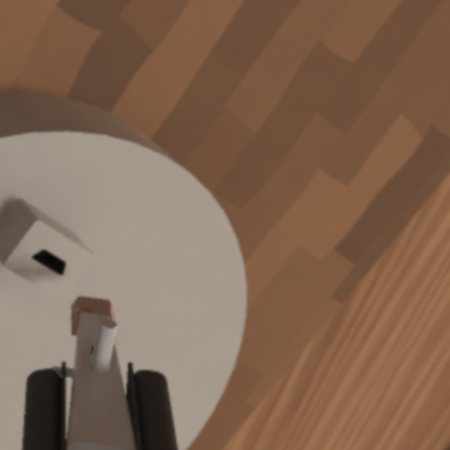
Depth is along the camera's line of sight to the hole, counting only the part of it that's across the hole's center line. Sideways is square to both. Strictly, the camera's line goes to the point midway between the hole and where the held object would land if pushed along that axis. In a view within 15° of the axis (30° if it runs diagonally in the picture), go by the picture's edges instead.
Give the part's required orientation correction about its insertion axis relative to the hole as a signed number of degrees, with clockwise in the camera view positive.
32°
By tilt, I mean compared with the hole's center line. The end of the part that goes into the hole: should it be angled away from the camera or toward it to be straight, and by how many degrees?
Toward the camera, 18°
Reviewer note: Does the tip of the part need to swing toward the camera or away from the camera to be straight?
The tip needs to swing 18° toward the camera.
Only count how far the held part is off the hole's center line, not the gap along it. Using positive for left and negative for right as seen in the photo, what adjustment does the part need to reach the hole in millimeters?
+1 mm
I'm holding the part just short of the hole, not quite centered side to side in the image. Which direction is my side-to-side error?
Rightward.
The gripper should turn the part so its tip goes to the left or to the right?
So the tip goes to the left.
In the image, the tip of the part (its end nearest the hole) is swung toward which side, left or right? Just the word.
right
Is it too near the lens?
No
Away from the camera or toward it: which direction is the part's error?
Away from the camera.
